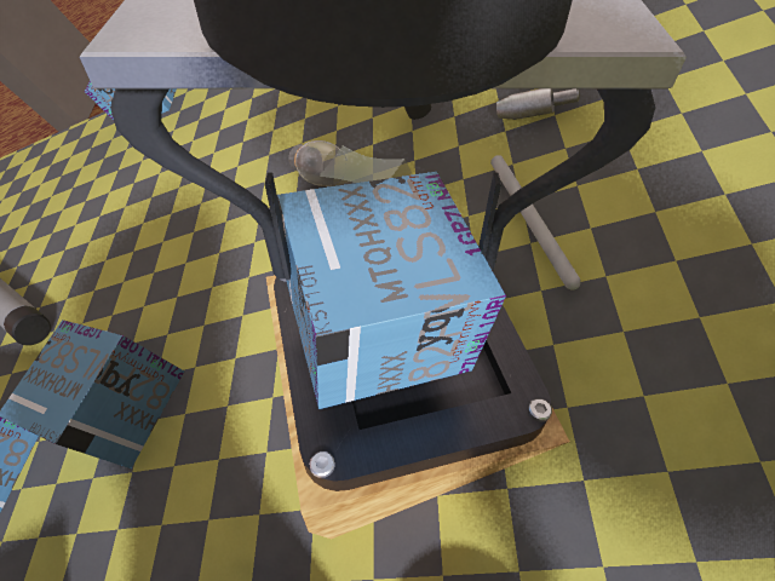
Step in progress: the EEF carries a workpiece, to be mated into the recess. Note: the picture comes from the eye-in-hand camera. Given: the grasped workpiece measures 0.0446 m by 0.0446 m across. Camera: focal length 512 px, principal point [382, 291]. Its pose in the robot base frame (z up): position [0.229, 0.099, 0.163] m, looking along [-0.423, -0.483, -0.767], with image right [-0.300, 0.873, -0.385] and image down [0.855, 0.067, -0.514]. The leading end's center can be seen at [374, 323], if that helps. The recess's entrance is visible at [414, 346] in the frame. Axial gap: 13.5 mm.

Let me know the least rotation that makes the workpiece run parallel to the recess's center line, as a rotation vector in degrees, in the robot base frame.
[5, -1, 2]

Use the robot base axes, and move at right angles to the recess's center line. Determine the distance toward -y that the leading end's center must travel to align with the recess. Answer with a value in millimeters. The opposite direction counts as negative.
-11

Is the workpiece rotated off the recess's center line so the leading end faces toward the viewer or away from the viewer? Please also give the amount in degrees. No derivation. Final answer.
away, 3 degrees

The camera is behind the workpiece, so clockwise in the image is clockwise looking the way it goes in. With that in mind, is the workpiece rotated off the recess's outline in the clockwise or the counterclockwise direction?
It's rotated off in the counterclockwise direction.

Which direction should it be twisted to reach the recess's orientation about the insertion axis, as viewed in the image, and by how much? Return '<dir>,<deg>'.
clockwise,3

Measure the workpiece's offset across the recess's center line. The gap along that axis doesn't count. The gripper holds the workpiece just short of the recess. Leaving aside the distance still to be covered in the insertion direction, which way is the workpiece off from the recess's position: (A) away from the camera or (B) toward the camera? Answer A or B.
B

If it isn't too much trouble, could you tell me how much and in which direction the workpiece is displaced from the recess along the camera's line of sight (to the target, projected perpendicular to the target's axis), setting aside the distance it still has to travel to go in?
1 mm toward the camera

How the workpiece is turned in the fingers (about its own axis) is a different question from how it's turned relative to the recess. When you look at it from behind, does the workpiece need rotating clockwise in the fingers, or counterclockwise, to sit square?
clockwise

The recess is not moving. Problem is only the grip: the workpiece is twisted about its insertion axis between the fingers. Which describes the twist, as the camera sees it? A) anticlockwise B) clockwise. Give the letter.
A

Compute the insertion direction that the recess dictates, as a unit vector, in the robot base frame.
[0.23, -0.33, -0.92]

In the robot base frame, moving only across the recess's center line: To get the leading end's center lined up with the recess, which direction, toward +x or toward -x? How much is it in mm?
-x, 5 mm

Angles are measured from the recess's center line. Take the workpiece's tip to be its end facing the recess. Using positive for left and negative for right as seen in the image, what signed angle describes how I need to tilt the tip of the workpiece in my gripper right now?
-5°

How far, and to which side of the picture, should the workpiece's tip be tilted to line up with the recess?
5° to the right

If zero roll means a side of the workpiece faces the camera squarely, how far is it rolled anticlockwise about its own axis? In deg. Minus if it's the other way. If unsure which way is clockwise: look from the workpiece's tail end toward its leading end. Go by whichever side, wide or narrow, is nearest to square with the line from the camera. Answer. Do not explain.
23

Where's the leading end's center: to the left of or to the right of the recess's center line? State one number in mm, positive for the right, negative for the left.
-12

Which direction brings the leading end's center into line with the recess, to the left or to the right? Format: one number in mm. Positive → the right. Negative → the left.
12

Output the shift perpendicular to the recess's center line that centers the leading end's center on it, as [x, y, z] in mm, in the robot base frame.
[-4.6, 10.5, -4.9]
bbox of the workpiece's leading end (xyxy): [286, 256, 471, 409]
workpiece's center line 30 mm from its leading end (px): [383, 258]
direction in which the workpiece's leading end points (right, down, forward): [-0.08, 0.60, 0.79]
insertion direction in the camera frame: [0.00, 0.64, 0.77]
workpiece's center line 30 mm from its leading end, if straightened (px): [373, 253]
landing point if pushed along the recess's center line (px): [375, 349]
